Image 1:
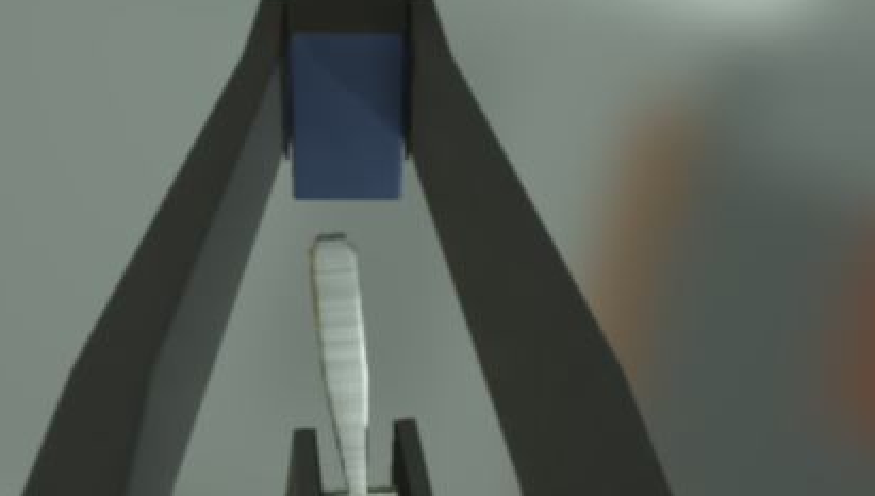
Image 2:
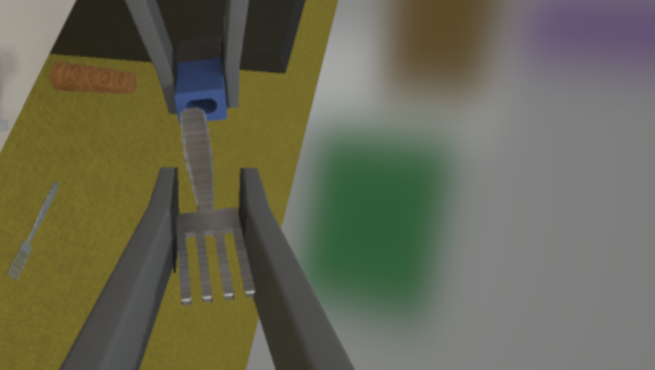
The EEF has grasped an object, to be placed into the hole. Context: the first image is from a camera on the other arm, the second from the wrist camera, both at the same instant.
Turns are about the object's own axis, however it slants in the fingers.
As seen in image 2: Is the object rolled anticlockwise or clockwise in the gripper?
anticlockwise
